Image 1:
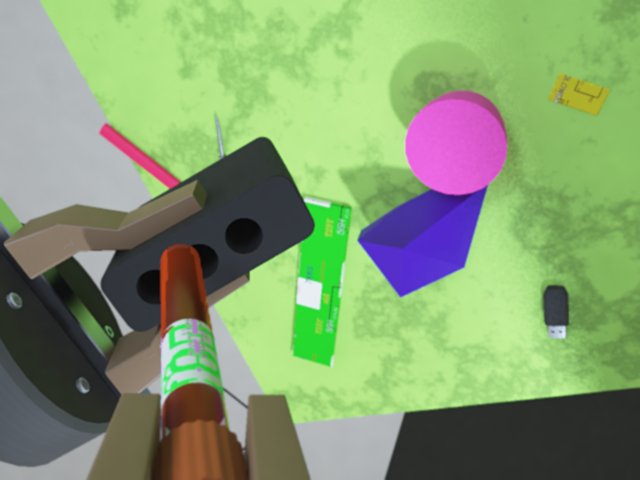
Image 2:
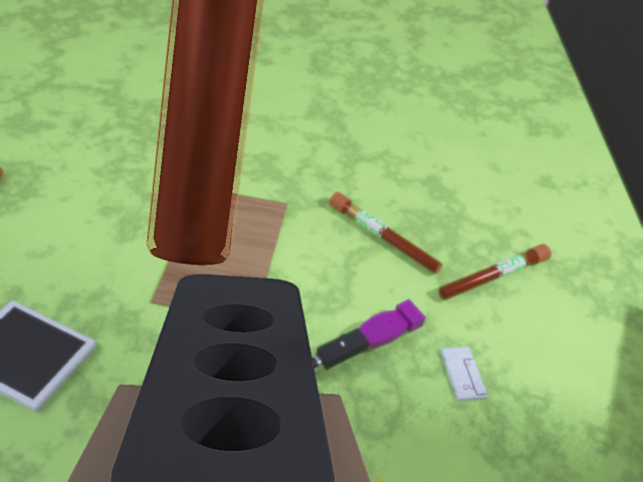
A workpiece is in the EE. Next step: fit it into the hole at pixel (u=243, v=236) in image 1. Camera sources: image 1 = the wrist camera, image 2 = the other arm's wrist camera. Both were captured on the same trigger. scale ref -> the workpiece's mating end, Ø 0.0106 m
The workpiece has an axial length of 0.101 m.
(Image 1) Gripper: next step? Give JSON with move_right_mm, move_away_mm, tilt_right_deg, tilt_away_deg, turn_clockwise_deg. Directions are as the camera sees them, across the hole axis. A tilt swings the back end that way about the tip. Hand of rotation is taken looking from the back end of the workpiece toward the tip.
{"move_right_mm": 17.6, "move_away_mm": -3.5, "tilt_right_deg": -5, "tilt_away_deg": -1, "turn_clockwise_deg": 0}
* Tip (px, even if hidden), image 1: (180, 260)
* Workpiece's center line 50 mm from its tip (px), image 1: (187, 343)
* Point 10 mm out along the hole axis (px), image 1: (244, 246)
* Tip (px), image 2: (188, 255)
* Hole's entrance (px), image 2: (238, 317)
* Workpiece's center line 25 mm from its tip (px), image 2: (212, 54)
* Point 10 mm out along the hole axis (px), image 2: (243, 257)
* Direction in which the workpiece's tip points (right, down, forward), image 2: [-0.15, 0.97, 0.19]
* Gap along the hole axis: 15.0 mm
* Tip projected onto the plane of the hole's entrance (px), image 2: (182, 362)
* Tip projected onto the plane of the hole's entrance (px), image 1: (183, 244)
